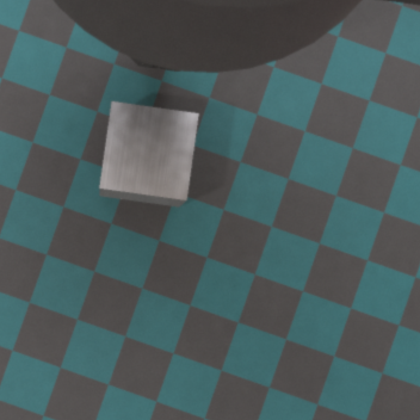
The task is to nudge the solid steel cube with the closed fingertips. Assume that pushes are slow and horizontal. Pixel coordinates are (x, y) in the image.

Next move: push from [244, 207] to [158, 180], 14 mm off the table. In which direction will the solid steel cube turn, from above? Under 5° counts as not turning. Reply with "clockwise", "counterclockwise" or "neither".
clockwise
